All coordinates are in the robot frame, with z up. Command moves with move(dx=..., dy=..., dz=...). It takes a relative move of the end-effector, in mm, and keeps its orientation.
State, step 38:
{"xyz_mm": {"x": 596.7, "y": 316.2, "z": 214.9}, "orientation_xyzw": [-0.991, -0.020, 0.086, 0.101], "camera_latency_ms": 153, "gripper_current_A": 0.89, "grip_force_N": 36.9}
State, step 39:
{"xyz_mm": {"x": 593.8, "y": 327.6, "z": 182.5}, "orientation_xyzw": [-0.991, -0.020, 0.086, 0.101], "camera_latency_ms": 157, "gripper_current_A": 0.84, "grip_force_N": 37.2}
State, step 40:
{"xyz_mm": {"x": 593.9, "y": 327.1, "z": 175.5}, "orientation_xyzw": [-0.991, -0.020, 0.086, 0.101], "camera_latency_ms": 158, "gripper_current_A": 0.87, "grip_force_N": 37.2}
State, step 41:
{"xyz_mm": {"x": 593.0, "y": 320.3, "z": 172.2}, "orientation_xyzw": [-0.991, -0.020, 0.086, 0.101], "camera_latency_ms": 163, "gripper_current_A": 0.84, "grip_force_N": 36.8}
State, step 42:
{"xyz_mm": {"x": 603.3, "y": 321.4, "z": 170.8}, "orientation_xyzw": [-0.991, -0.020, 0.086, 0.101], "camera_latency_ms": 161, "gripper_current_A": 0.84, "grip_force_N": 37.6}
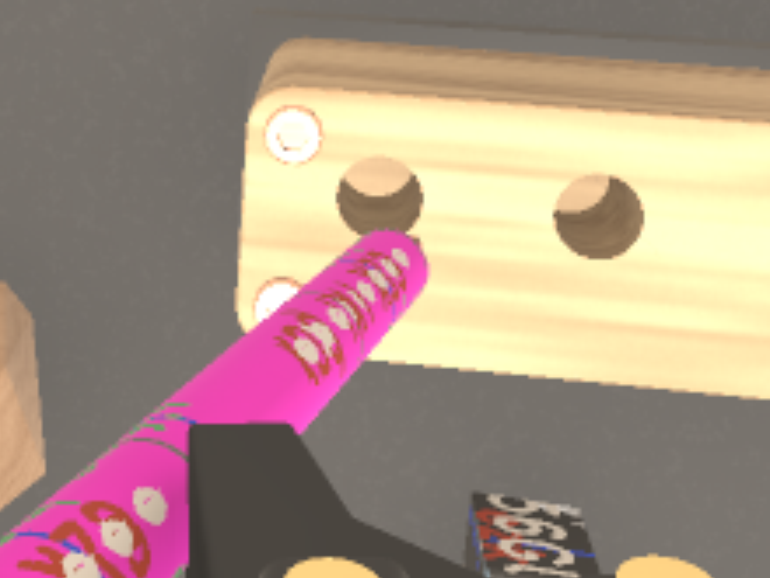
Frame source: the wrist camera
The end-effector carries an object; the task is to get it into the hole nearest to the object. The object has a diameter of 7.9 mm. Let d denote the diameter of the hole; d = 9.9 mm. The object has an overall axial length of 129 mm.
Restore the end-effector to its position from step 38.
move(dx=-6.6, dy=-5.2, dz=44.1)
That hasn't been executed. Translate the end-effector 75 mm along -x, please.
move(dx=-75.0, dy=0.0, dz=0.0)
